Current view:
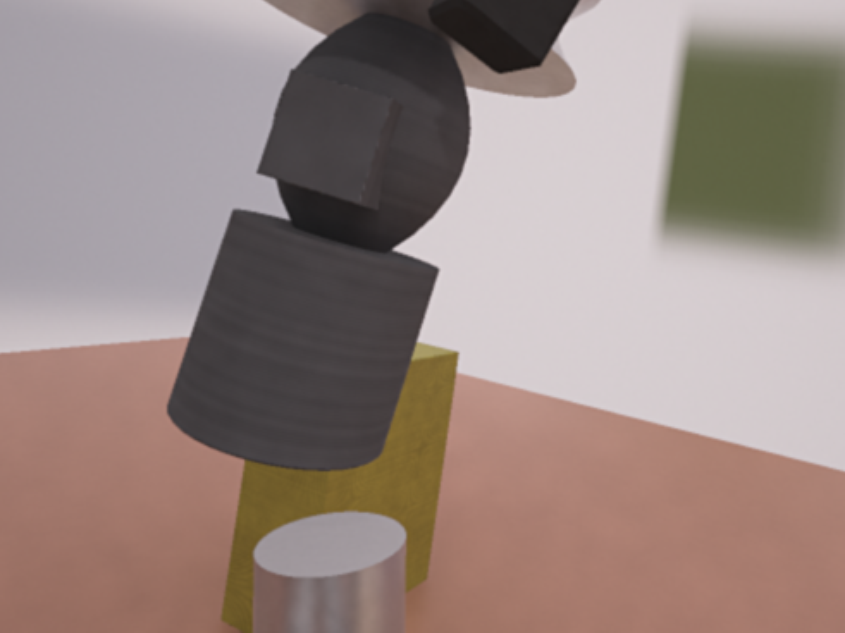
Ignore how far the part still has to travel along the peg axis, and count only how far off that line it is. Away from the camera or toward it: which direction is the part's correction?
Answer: Away from the camera.
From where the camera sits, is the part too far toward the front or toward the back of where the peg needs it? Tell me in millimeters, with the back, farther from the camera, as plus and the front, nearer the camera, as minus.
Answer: -1 mm
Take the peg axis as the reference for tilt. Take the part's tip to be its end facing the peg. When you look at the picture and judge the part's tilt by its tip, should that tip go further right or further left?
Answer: The tip should go further right.
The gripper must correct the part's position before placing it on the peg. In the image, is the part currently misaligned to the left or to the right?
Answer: To the left
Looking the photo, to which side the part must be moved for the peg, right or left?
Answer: Right
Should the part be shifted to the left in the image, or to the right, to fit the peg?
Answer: It should be shifted to the right.
